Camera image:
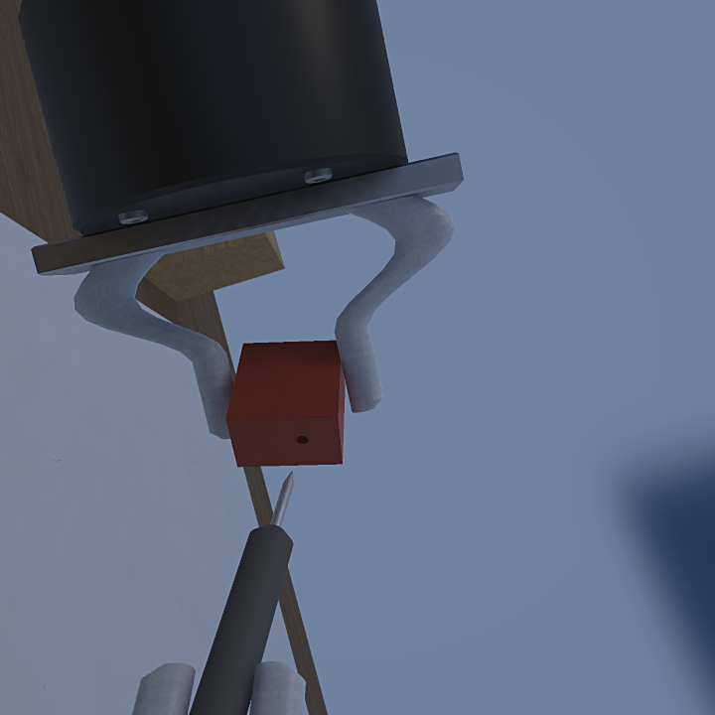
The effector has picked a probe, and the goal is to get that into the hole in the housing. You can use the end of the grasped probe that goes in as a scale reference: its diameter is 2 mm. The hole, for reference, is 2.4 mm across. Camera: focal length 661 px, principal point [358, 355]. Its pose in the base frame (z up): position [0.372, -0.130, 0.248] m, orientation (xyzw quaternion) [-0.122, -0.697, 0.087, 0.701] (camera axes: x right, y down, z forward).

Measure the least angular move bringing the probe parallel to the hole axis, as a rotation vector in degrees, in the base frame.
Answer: [5, -8, -1]
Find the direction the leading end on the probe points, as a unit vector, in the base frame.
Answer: [-0.76, -0.55, 0.35]
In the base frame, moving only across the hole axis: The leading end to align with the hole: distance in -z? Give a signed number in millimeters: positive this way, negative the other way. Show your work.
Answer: Move right ≈ 1.3 mm, along [-0.06, 0.39, 0.92]
Move away from the camera ≈ 0.9 mm, along [-0.59, 0.73, -0.35]
z: 1.3 × 0.92 + 0.9 × -0.35 = 0.9 mm
=> -0.9
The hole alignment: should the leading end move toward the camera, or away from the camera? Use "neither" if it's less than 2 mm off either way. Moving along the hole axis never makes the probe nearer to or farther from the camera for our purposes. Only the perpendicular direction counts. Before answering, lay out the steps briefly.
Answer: Leading end at [292, 471], hole at [302, 439]
Gap along the axis ≈ 9.2 mm
Pushed straight in, it lands at [295, 436]
Its miss has a component of 3.2 px toward the camera
Scale that way ≈ 3.45 px/mm
Offset = 3.2 / 3.45 = 0.9 mm
=> neither
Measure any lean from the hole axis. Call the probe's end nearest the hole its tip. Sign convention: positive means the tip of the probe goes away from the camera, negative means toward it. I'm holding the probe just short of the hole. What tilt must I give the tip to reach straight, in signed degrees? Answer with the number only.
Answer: 4
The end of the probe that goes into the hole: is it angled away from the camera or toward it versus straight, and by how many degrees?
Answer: Toward the camera, 4°
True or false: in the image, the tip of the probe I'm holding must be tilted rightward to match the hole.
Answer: False
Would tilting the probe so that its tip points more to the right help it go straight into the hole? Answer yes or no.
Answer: no
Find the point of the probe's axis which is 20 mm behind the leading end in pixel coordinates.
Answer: [263, 566]
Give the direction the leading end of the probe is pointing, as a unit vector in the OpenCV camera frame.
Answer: [0.17, -0.66, 0.73]
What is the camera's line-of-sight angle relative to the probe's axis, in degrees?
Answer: 54
